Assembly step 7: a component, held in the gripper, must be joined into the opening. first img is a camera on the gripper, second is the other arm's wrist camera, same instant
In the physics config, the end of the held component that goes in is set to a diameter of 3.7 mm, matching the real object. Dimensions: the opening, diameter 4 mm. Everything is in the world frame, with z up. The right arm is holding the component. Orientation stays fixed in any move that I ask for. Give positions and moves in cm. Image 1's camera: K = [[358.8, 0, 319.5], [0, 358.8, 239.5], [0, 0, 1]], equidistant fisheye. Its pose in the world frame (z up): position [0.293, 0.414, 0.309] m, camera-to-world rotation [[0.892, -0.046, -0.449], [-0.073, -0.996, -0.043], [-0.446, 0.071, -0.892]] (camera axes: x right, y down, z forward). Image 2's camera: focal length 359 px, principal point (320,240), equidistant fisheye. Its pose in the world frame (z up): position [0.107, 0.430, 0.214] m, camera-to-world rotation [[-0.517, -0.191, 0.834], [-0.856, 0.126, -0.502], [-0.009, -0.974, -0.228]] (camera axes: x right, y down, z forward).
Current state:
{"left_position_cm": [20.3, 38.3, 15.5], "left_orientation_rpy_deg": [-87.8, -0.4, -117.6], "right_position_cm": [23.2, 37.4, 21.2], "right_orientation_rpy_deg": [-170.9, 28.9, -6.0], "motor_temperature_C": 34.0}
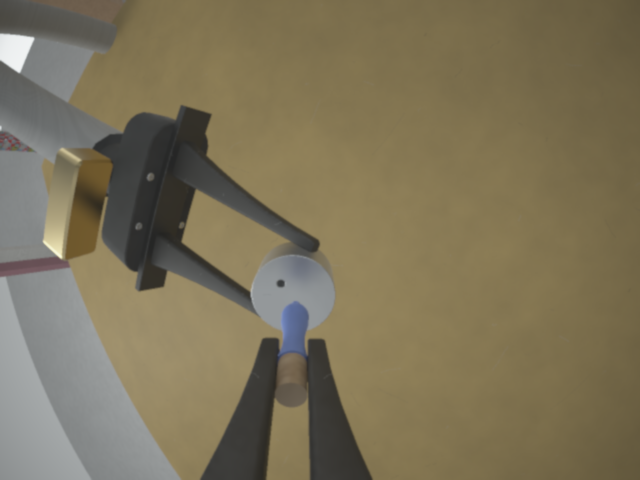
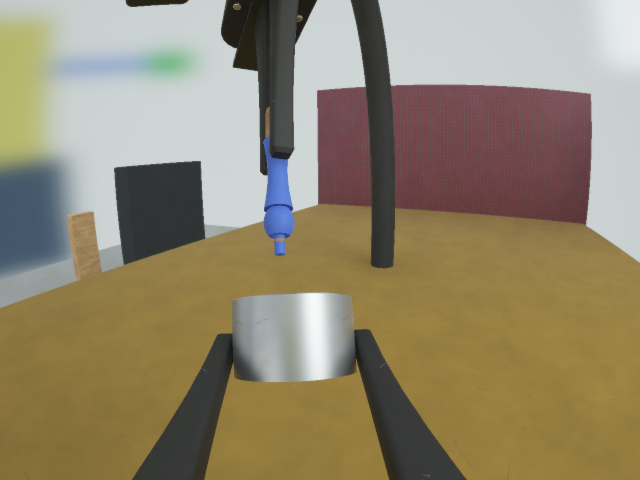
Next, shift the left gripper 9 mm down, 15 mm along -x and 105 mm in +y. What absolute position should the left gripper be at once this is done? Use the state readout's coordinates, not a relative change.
[18.8, 48.8, 14.6]

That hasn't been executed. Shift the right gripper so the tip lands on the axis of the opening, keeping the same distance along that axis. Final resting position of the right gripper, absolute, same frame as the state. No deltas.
[22.6, 37.8, 21.6]
